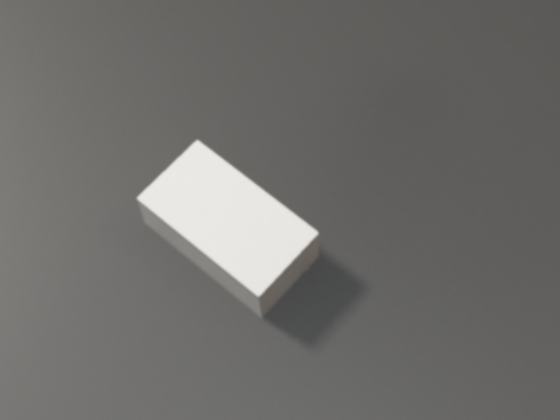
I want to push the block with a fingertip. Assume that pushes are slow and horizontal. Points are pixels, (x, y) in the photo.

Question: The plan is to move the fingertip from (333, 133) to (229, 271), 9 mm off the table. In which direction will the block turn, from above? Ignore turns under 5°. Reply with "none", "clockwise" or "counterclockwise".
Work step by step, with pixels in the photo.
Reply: In the photo, it goes mostly down.
The center of mass is at (228, 227).
The push's line passes right of the center of mass.
Pushing down, right of the center of mass, turns it clockwise.
Answer: clockwise
